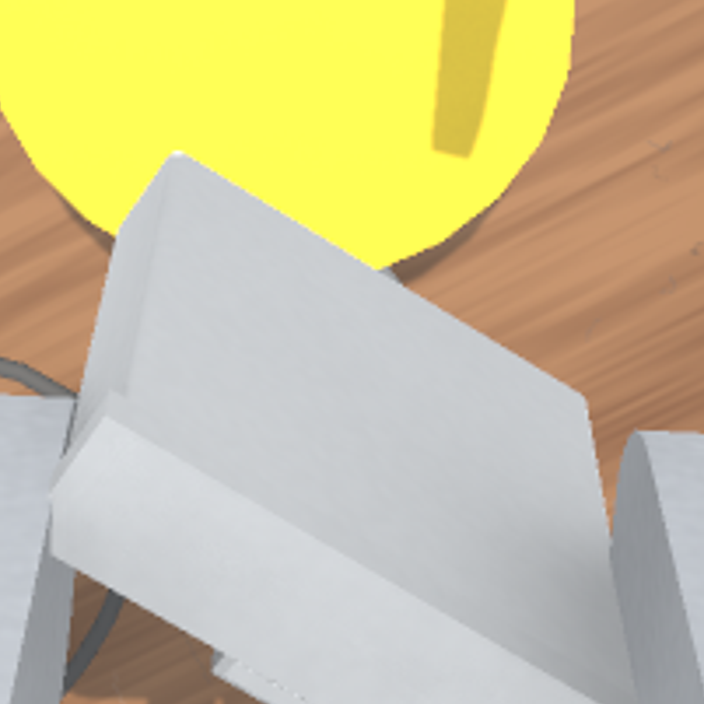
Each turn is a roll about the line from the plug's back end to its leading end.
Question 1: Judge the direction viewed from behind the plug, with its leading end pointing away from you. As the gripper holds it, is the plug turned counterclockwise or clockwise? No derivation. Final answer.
clockwise
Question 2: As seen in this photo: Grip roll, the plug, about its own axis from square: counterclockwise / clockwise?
clockwise
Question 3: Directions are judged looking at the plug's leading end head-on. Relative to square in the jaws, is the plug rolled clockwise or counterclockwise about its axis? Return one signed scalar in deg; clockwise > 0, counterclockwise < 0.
-29.6
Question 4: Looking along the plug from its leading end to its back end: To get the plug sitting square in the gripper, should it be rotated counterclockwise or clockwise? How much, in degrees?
clockwise, 29.6 degrees
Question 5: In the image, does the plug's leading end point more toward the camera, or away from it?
away
